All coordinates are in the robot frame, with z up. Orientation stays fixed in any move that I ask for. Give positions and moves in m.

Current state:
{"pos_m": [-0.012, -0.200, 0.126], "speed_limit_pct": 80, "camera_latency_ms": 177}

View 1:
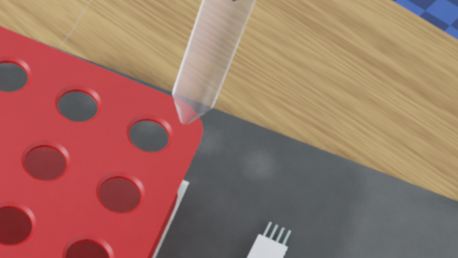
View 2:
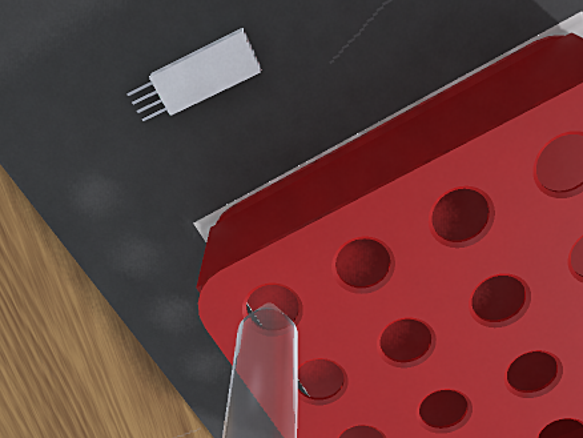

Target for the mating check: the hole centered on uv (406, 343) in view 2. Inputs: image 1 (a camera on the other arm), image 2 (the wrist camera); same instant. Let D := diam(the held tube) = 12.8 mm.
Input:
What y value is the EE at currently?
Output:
-0.200 m

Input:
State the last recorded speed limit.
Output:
80%

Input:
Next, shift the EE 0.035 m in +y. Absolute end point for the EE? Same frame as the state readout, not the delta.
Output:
[-0.012, -0.165, 0.126]
